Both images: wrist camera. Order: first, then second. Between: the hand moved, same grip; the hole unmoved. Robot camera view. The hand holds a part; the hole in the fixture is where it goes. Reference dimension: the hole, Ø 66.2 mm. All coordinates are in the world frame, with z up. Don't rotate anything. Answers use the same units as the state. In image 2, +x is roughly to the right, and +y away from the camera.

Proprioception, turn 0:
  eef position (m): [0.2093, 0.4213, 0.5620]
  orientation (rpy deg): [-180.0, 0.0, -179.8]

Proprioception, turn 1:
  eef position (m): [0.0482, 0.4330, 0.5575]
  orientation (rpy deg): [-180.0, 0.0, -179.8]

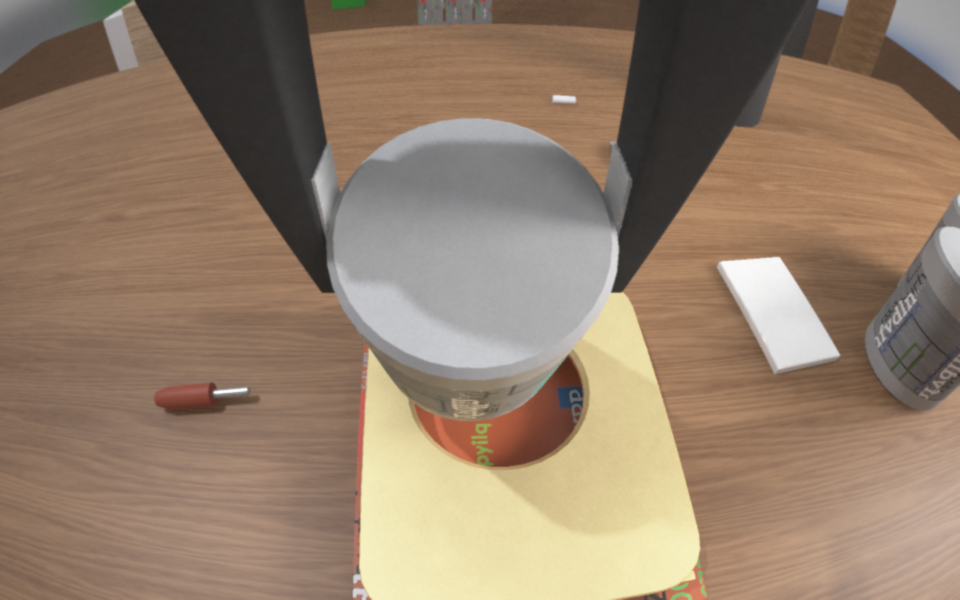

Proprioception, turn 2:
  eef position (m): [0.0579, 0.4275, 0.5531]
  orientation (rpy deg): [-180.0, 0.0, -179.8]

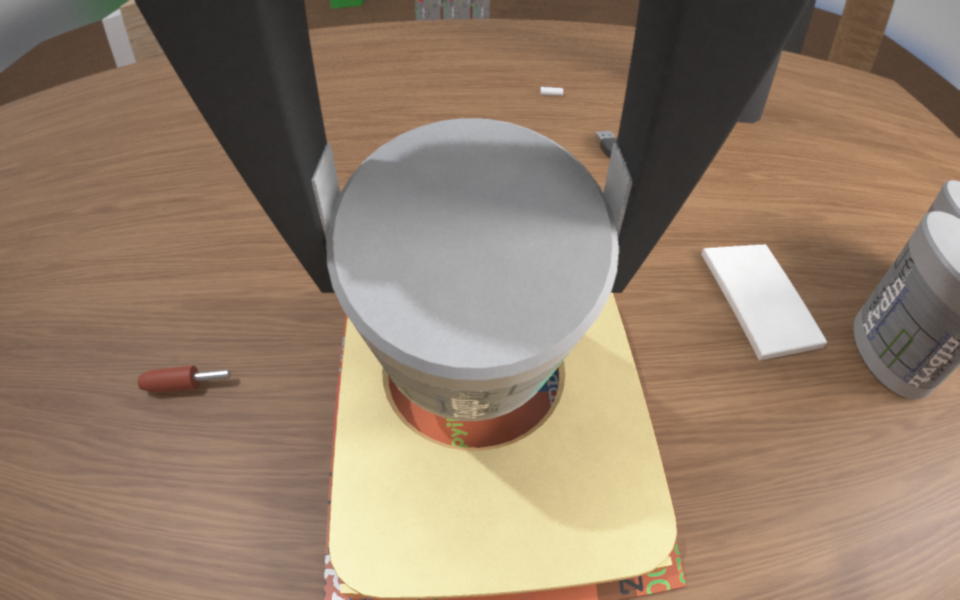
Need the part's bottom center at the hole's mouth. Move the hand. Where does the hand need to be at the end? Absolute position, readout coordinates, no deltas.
[0.0596, 0.4239, 0.5355]
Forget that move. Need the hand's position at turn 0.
[0.2093, 0.4213, 0.5620]
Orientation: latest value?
[-180.0, 0.0, -179.8]
